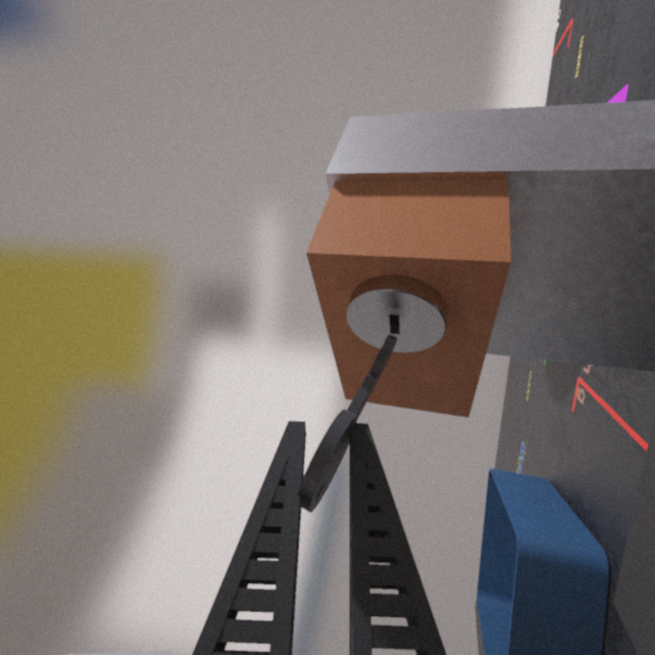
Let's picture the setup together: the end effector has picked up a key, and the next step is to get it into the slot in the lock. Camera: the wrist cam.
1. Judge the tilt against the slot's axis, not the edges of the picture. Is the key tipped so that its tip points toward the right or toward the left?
Its tip points toward the right.

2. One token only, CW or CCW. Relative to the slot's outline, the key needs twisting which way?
CCW

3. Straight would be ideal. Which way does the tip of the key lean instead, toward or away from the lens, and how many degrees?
Toward the lens, 2°

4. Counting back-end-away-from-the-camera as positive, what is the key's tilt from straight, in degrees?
2 degrees

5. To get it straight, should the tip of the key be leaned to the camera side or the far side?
Lean it 2° to the far side.

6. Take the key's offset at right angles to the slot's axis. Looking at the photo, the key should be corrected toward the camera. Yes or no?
Yes

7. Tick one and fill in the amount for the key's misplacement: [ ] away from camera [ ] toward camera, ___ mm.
Away from camera, 1.8 mm

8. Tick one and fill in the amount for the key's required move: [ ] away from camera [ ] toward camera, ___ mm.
Toward camera, 1.8 mm
